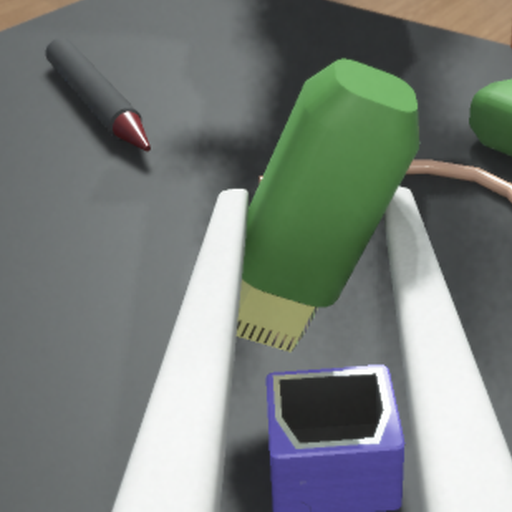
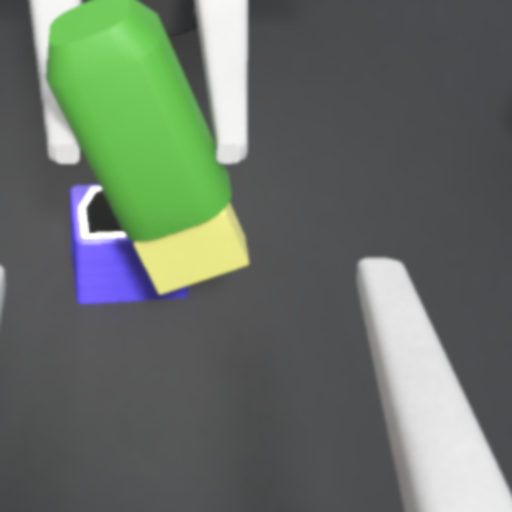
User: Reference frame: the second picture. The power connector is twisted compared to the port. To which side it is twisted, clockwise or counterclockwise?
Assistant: Clockwise
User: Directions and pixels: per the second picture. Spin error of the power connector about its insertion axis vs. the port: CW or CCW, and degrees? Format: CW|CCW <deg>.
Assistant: CW 4
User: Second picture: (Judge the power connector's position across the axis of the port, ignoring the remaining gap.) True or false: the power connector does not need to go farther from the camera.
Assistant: False
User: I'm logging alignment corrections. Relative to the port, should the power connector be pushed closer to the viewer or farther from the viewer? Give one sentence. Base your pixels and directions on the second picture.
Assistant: It should be pushed farther from the viewer.
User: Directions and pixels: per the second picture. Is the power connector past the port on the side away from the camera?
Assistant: No
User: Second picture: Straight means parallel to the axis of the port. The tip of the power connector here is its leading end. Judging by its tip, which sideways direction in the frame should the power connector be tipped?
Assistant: Left
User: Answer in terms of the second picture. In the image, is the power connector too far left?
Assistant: No
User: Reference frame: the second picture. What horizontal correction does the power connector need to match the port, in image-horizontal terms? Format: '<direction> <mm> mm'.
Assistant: left 14.3 mm
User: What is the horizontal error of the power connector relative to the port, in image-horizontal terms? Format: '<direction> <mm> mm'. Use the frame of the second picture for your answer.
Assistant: right 14.3 mm
